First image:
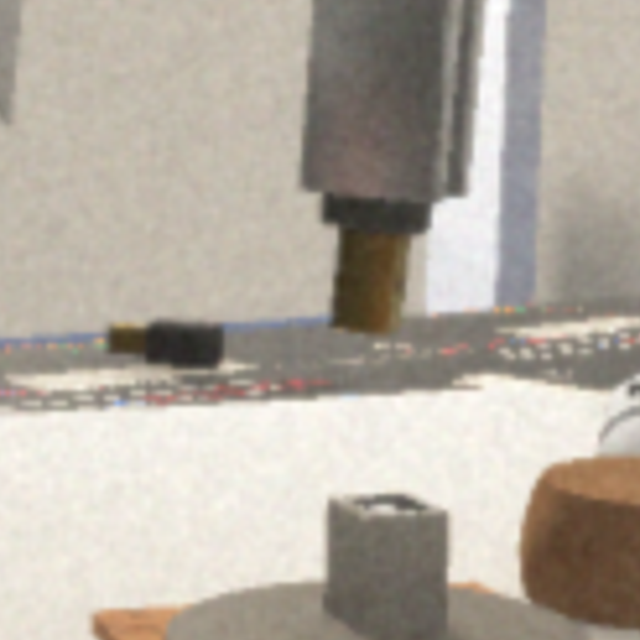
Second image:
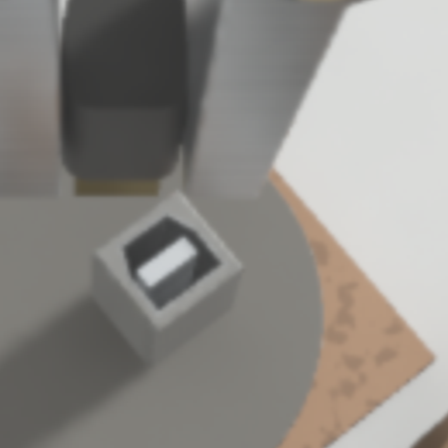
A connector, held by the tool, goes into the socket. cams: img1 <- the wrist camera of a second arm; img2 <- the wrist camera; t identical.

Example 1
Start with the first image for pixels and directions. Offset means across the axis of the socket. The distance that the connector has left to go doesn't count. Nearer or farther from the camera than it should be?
nearer
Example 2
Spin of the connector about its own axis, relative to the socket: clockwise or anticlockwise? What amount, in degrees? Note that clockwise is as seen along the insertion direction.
37° clockwise
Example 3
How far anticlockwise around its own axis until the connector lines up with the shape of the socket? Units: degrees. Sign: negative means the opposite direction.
+37
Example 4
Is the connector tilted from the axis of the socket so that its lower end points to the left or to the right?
left
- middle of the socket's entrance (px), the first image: (388, 503)
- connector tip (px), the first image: (364, 329)
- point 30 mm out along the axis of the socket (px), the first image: (397, 260)
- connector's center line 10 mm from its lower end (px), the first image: (373, 245)
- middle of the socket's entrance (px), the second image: (167, 259)
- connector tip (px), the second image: (115, 159)
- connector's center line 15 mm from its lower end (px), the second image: (120, 105)
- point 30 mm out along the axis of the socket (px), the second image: (182, 151)
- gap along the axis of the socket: 22 mm
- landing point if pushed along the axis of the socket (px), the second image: (111, 238)
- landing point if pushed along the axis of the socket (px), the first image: (357, 512)
